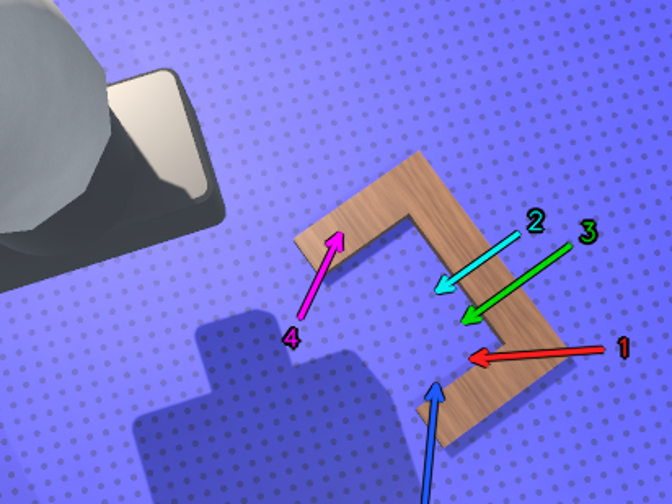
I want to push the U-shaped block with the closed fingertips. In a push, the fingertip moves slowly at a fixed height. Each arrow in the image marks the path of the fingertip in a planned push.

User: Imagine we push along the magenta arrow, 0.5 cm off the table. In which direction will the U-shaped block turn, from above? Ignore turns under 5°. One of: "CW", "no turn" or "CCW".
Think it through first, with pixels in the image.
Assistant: The push goes from (300, 317) to (339, 235).
In the image, it goes mostly up.
The center of mass is at (445, 286).
The push's line passes left of the center of mass.
Pushing up, left of the center of mass, turns it clockwise.
Answer: CW
